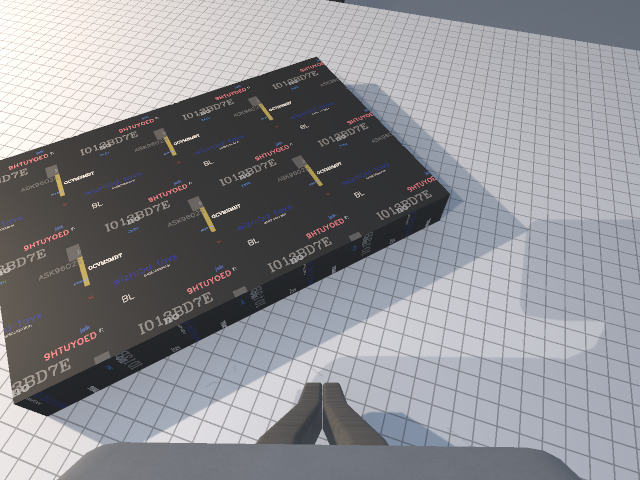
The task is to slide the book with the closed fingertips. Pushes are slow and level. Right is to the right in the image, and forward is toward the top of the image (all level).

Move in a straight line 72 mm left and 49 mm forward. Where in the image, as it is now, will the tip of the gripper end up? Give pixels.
[166, 286]

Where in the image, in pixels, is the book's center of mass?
[214, 193]

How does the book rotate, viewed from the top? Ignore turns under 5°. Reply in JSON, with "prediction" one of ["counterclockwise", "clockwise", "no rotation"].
{"prediction": "clockwise"}

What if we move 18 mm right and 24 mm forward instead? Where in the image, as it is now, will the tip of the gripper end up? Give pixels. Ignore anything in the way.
[364, 338]

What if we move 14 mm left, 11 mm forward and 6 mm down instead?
[289, 372]

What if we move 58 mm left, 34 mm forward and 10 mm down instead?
[197, 324]

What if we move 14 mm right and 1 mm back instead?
[357, 399]

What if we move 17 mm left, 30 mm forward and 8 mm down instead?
[285, 330]
